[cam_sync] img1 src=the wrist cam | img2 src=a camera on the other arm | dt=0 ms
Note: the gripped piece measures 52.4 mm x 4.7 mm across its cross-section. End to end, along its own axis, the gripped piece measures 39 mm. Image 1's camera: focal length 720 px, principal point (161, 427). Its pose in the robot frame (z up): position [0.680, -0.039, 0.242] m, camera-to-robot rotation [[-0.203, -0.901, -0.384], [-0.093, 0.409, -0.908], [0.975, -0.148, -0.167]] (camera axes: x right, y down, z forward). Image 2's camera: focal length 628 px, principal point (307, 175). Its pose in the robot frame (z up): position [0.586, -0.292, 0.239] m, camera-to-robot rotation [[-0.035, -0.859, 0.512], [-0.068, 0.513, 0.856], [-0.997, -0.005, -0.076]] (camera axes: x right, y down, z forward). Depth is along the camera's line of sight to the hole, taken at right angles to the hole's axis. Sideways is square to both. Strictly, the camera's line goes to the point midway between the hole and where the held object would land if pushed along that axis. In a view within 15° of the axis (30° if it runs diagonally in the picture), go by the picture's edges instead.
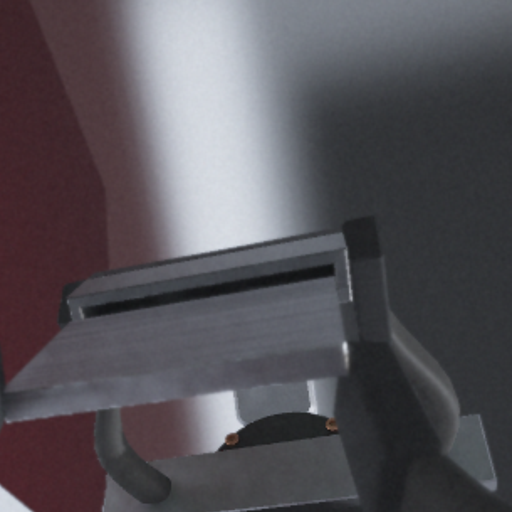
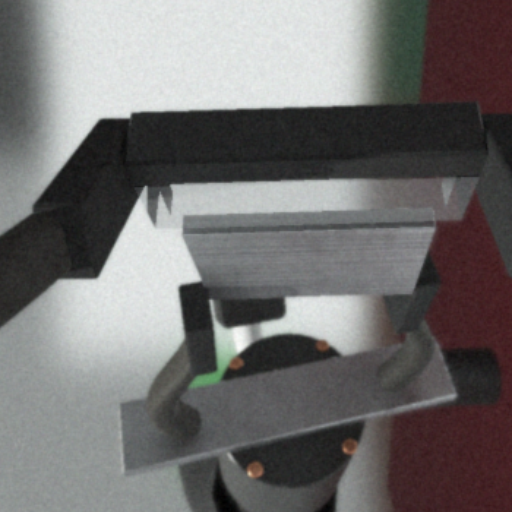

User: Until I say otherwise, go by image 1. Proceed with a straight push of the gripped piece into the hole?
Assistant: Yes. It's lined up and straight, so slide it straight in.

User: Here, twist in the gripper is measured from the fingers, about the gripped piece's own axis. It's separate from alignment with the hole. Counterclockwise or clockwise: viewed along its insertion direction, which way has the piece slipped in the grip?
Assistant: It has slipped counterclockwise in the grip.

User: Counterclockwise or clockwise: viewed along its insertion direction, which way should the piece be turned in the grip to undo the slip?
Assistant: It should be turned clockwise in the grip.
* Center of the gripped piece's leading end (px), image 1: (198, 311)
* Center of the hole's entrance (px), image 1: (204, 299)
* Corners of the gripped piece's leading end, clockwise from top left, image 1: (70, 321), (334, 276), (337, 301), (76, 343)
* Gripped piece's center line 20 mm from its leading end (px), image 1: (183, 344)
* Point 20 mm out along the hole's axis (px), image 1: (190, 328)
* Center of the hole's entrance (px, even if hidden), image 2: (307, 201)
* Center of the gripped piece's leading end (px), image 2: (308, 221)
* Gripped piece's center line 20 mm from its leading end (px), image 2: (309, 259)
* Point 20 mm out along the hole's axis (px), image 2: (309, 243)
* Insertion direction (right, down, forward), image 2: [-0.02, -0.51, -0.86]
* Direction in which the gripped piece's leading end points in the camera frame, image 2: [-0.02, -0.51, -0.86]
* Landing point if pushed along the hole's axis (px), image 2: (307, 200)
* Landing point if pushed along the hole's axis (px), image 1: (204, 299)
